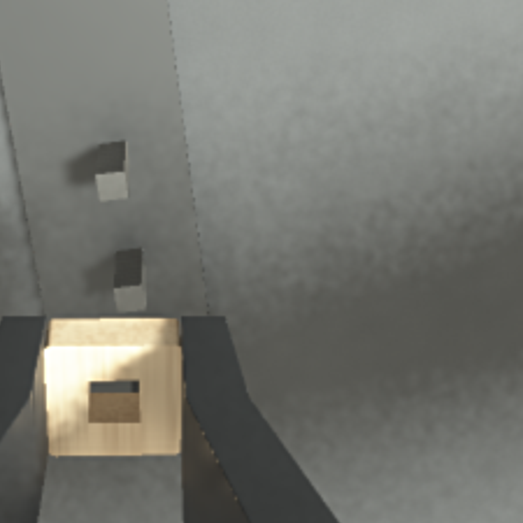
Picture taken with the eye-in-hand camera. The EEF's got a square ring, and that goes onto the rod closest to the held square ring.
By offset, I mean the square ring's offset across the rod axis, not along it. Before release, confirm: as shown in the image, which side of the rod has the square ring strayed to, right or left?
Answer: Right
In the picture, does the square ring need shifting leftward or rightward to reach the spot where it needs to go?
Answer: It needs shifting leftward.
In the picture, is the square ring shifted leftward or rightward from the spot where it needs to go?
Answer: It's shifted rightward.
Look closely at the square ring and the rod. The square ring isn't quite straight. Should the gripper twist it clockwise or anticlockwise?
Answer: anticlockwise
